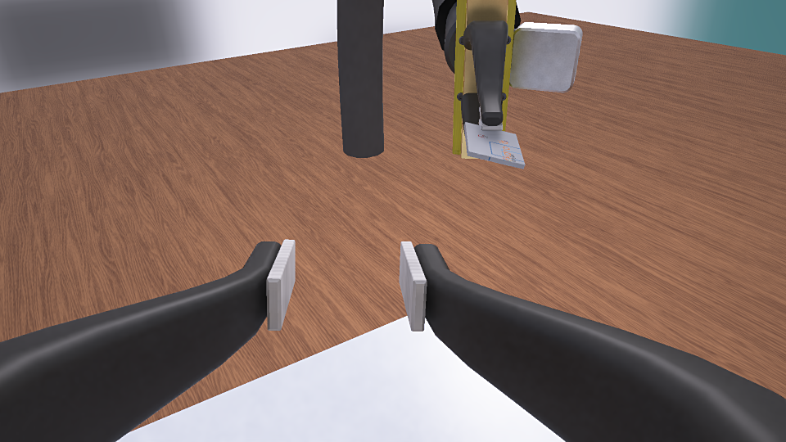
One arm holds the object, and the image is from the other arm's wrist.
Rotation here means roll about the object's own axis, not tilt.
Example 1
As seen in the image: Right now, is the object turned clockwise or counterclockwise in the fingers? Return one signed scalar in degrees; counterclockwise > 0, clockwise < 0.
-15
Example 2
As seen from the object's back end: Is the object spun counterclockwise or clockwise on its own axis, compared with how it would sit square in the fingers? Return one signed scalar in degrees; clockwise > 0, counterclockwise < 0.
-15
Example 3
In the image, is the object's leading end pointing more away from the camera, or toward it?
Toward
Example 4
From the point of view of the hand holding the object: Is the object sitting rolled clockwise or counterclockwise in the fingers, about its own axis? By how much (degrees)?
Counterclockwise, 15 degrees
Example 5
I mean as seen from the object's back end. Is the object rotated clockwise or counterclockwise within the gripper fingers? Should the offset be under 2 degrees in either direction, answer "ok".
Counterclockwise
